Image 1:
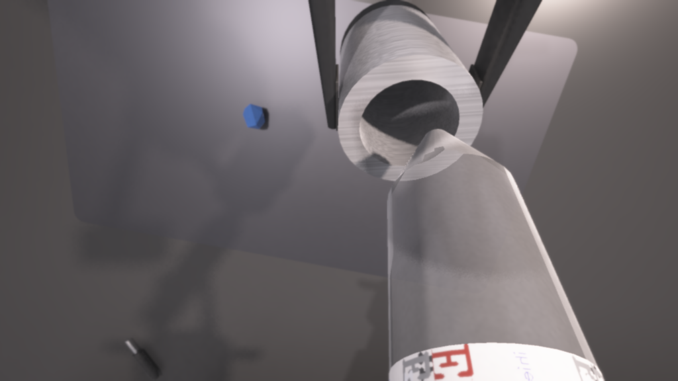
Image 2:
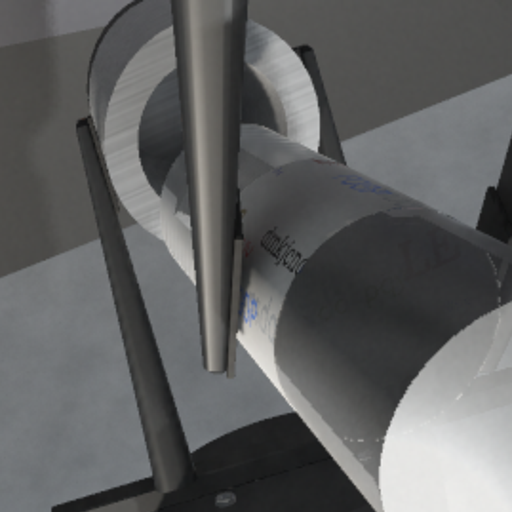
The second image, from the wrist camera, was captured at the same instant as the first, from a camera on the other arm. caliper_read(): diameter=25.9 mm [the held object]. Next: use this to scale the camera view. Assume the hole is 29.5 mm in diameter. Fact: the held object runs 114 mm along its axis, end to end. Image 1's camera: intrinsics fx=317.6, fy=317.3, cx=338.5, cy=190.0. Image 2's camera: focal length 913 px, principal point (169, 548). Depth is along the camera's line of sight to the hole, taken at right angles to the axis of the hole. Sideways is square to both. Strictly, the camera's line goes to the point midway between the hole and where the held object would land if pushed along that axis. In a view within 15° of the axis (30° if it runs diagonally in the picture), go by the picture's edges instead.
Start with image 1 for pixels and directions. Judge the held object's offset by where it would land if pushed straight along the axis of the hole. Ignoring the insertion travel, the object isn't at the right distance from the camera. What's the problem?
It's too close to the camera.
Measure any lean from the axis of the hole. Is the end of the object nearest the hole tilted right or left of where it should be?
right
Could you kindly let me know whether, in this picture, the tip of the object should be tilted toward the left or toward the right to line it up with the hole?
The tip should be tilted toward the left.
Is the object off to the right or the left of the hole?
It's off to the right.
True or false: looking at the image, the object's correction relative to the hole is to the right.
False
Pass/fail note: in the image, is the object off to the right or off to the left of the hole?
Off to the right
